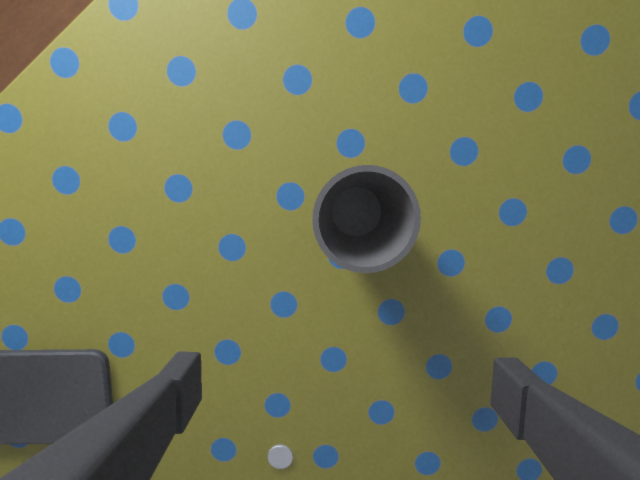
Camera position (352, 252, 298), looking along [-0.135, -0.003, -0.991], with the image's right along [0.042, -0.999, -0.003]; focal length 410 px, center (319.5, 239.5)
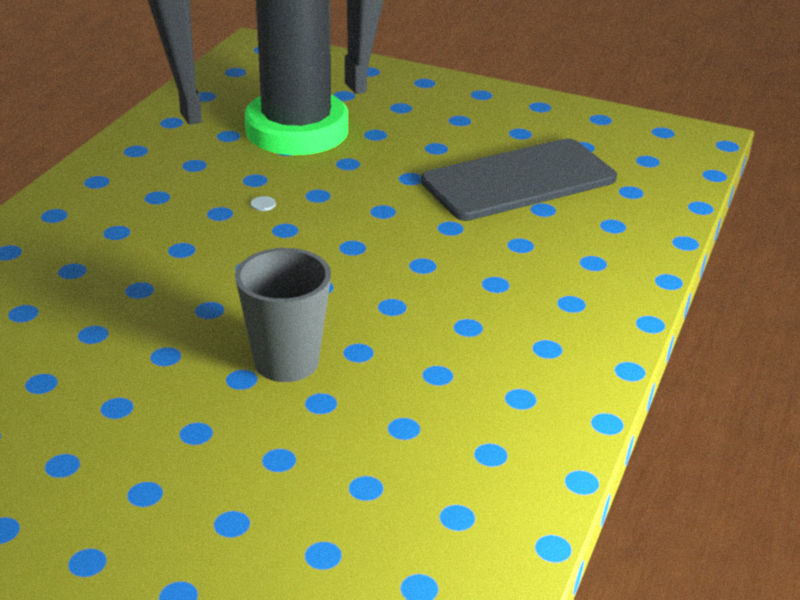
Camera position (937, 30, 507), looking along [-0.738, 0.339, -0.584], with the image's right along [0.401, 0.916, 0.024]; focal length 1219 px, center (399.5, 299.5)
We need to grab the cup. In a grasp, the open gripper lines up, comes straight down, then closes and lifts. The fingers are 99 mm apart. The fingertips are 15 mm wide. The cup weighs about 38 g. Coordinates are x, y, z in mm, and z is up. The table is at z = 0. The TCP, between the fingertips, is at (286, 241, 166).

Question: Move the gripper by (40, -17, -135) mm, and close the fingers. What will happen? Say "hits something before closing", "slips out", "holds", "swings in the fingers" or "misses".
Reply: holds

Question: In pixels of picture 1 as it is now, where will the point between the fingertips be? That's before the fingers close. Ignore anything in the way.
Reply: (362, 225)

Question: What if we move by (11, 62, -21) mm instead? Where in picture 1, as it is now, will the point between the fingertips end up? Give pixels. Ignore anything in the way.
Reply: (185, 319)

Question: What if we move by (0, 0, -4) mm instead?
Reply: (346, 373)

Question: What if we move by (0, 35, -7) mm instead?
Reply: (247, 366)

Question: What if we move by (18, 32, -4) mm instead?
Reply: (256, 322)

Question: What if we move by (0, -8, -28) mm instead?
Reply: (361, 347)

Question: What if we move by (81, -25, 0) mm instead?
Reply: (439, 139)
